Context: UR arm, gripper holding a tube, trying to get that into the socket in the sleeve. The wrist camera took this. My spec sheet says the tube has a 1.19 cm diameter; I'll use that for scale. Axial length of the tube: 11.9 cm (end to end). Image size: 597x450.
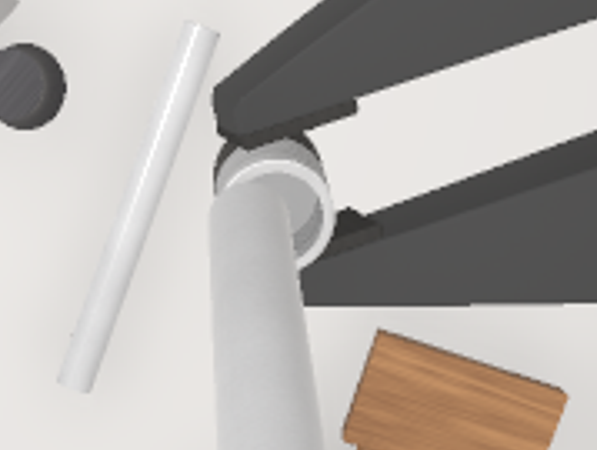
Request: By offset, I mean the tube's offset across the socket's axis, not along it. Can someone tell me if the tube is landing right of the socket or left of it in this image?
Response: It's landing left of it.
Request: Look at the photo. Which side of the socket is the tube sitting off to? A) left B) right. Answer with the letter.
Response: A
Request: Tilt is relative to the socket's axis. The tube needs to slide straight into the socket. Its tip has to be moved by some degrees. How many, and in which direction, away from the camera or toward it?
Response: 3.9 degrees, away from the camera.
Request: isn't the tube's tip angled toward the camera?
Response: yes
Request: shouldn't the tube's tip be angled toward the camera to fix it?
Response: no
